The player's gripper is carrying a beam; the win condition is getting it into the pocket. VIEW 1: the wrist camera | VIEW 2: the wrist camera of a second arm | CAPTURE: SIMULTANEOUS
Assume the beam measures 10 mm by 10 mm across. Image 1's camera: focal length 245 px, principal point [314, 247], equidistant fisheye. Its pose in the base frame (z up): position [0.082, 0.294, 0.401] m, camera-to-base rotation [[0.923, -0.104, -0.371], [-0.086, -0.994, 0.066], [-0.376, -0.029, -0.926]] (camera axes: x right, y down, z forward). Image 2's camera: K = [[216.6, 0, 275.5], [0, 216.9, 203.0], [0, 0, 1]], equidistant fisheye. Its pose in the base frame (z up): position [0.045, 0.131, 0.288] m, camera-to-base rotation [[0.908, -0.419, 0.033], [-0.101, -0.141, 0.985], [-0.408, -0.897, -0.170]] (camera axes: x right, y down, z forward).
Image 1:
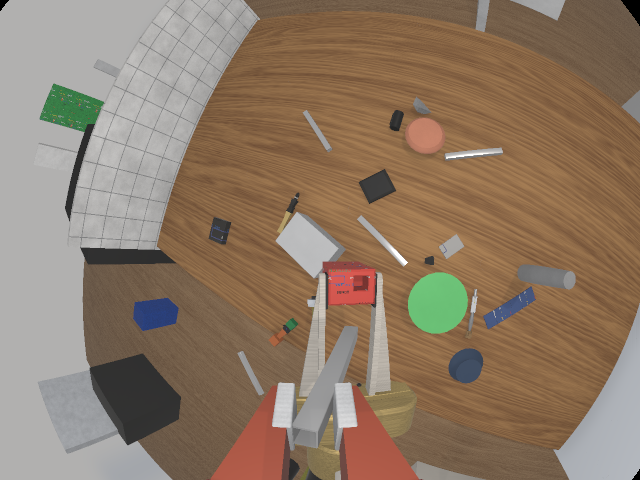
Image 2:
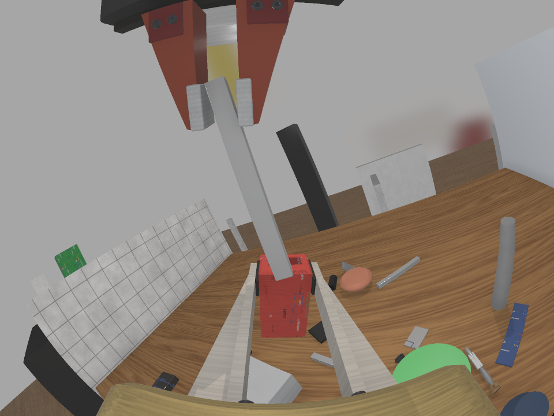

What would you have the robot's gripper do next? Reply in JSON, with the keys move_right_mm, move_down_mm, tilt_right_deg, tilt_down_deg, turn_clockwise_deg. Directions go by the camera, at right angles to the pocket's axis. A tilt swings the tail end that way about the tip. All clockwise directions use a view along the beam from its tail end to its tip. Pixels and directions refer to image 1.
{"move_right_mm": 9.0, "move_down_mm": -34.8, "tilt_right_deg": 19, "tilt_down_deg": -1, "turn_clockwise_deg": 0}
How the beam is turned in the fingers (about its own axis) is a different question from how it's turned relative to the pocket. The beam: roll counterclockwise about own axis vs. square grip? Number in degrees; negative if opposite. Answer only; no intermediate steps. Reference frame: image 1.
0
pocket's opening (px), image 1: [361, 283]
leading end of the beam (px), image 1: [350, 332]
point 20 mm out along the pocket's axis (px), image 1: [368, 288]
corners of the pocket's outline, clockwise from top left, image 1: [354, 276], [368, 276], [368, 290], [353, 291]
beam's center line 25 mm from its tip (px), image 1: [345, 346]
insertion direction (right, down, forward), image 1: [-0.04, -0.04, 1.00]
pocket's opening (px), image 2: [293, 260]
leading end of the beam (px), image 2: [284, 273]
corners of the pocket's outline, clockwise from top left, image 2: [285, 256], [300, 256], [302, 263], [286, 264]
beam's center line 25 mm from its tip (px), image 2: [269, 235]
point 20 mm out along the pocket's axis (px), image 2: [294, 235]
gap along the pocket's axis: 10.6 mm
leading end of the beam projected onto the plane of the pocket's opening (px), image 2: [283, 288]
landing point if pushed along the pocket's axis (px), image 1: [348, 327]
